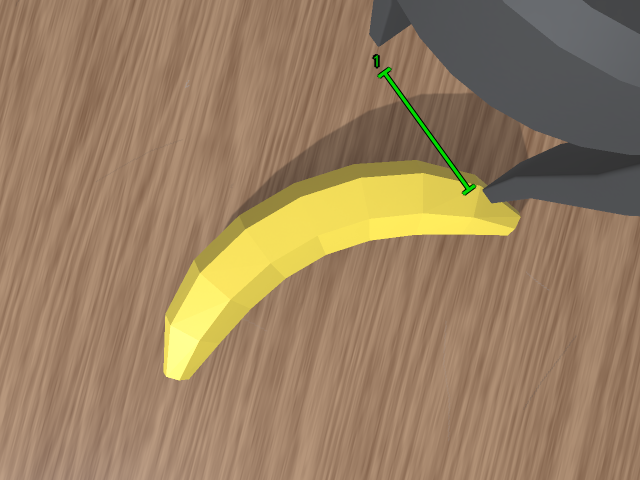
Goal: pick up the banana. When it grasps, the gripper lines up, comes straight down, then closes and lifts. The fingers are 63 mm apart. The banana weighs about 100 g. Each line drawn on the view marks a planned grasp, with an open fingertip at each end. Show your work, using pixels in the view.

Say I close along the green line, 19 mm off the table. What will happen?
Open fingertips: (384, 72) and (469, 189)
Way in: a finger hits the banana at (457, 199).
Answer: A finger hits the banana on the way in.
